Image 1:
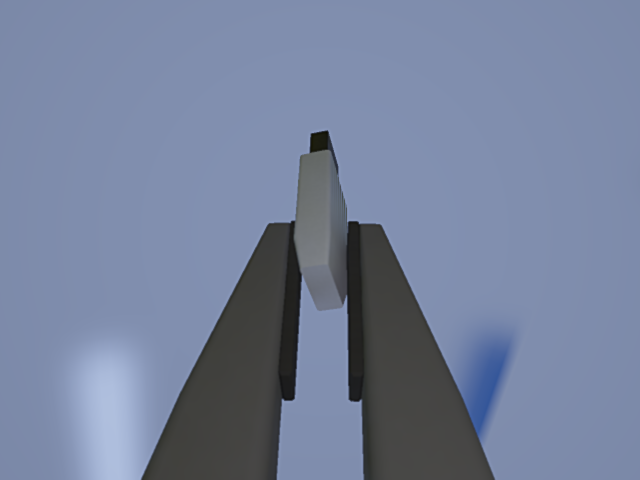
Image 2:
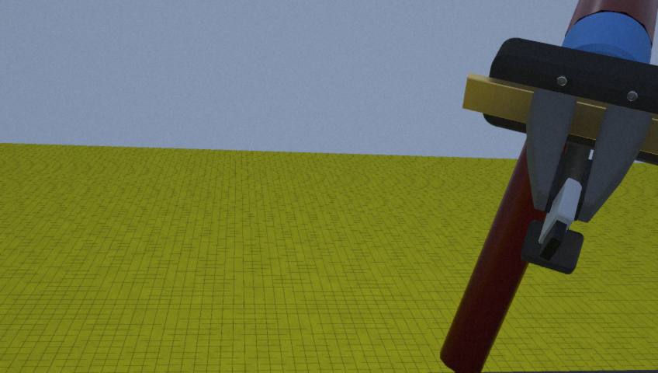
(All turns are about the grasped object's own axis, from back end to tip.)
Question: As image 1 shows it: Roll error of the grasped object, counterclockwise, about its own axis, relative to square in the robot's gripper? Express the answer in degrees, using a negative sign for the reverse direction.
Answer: 13
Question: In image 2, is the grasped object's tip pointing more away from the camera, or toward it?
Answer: toward
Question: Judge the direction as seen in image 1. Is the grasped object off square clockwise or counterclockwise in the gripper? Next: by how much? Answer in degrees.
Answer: 13 degrees counterclockwise
